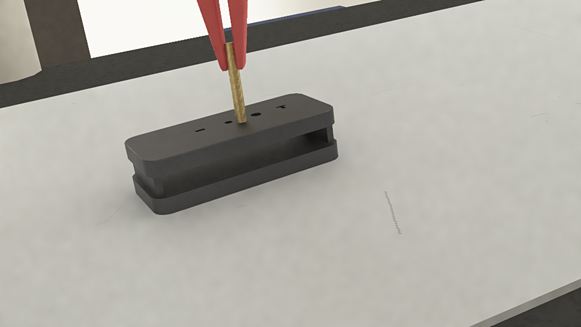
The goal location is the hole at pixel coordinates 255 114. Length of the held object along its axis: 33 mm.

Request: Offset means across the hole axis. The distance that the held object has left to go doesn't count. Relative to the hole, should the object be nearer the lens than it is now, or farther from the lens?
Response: Farther
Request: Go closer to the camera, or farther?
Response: Farther.
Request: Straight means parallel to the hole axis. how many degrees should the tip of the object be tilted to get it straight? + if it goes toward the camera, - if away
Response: -8.9°
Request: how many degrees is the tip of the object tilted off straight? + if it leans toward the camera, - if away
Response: +8.9°
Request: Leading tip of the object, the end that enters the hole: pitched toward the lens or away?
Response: Toward the lens
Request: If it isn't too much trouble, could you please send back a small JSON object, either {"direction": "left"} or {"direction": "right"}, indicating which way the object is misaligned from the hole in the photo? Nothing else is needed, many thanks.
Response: {"direction": "left"}
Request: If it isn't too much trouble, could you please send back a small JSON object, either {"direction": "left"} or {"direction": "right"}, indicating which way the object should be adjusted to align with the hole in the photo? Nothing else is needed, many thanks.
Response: {"direction": "right"}
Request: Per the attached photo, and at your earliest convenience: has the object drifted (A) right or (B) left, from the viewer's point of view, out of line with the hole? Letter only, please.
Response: B
